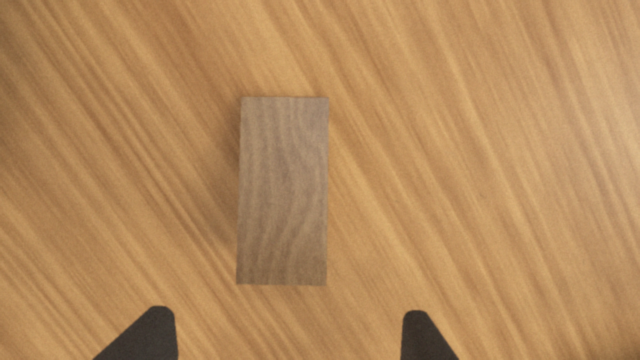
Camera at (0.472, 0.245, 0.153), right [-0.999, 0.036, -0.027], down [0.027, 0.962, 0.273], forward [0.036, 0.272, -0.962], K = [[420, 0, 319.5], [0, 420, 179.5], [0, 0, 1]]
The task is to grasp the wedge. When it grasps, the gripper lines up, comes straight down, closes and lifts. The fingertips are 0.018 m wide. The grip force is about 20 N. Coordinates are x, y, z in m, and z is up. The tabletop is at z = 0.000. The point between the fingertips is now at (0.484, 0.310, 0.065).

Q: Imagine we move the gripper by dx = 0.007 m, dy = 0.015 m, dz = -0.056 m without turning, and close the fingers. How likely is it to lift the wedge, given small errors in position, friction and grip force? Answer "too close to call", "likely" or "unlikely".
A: too close to call
